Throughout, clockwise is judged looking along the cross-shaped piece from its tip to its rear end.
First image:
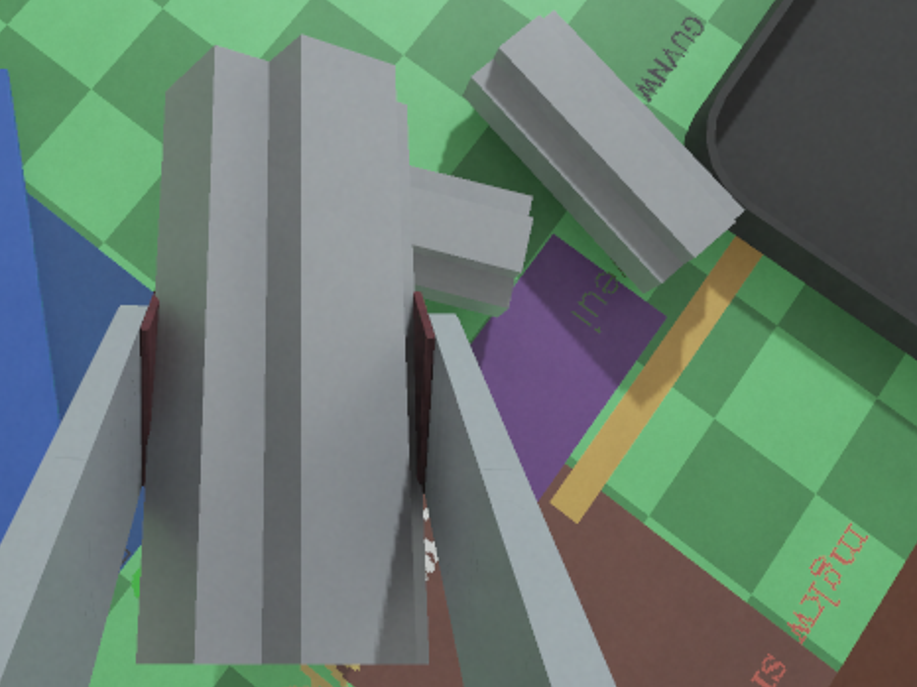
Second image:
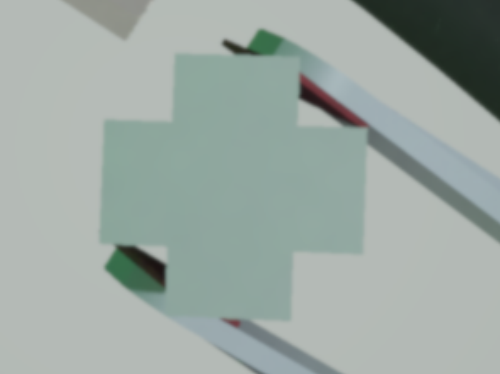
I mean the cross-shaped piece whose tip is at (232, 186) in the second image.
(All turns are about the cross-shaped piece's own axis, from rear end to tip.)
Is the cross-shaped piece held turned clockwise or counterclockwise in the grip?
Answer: Counterclockwise
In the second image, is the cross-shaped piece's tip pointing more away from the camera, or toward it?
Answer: Toward
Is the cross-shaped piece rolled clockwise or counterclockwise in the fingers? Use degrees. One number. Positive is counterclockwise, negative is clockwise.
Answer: 31
